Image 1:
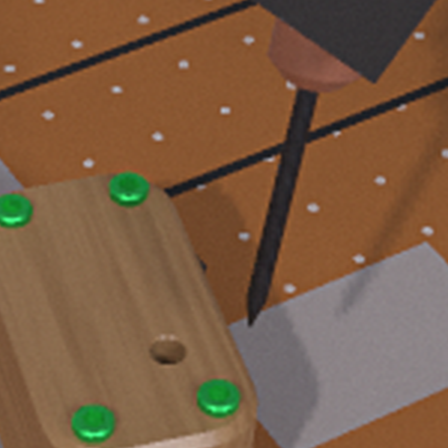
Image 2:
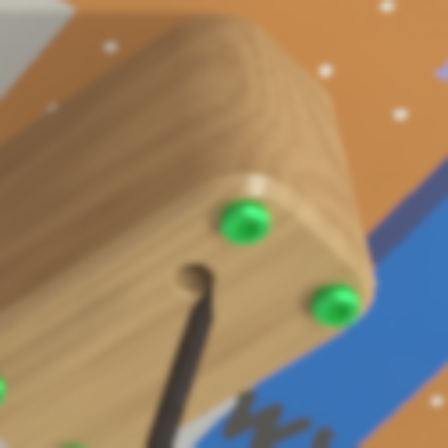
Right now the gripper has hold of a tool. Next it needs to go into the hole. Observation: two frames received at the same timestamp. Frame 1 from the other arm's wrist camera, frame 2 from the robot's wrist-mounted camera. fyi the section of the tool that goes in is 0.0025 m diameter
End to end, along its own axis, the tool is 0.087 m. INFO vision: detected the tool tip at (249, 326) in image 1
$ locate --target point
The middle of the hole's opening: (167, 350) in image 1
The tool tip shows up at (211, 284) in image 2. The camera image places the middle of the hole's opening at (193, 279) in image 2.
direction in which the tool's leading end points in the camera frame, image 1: [-0.17, 0.82, 0.54]
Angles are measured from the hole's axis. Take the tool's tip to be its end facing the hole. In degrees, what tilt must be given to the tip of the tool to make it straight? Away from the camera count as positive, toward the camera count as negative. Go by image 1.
+20°
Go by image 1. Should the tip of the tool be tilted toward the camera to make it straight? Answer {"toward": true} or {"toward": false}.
{"toward": false}
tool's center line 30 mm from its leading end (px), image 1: (309, 87)
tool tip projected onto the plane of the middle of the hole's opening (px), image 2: (202, 207)
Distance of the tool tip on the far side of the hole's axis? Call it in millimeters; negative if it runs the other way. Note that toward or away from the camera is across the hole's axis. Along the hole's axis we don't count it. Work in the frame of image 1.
-3.8
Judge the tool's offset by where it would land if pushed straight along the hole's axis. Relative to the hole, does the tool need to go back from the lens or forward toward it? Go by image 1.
Back from the lens, 3.8 mm.
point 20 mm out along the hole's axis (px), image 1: (177, 231)
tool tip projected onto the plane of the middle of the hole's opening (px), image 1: (243, 380)
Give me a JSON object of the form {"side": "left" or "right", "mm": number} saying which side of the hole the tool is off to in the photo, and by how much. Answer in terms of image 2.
{"side": "right", "mm": 1.8}
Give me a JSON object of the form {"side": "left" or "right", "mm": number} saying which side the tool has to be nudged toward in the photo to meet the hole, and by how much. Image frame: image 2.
{"side": "left", "mm": 1.8}
